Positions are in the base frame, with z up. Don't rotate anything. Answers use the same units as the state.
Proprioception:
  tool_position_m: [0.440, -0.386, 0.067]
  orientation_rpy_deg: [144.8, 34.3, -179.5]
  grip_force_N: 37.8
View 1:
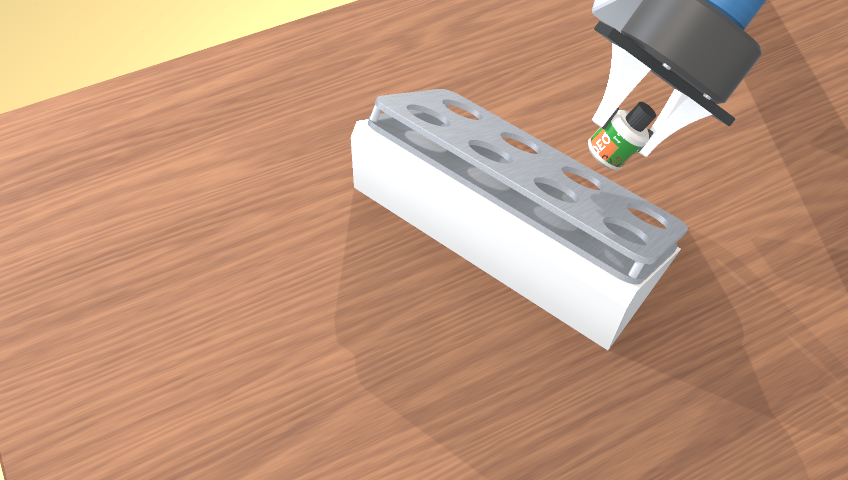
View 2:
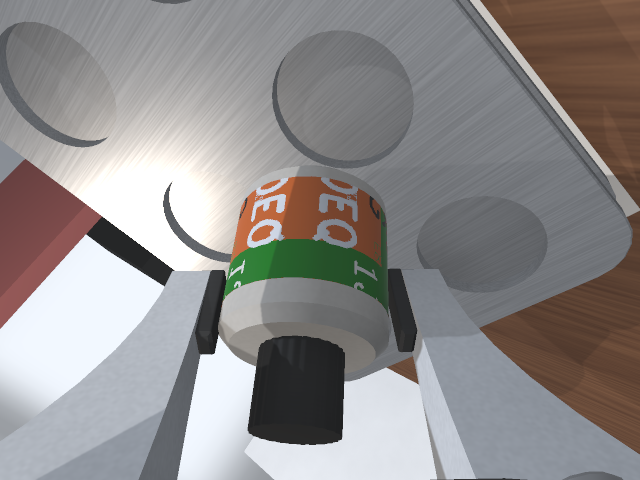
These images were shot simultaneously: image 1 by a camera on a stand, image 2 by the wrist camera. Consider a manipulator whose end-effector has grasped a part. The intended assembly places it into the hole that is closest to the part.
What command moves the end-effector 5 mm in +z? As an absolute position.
[0.440, -0.386, 0.072]
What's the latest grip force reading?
37.8 N
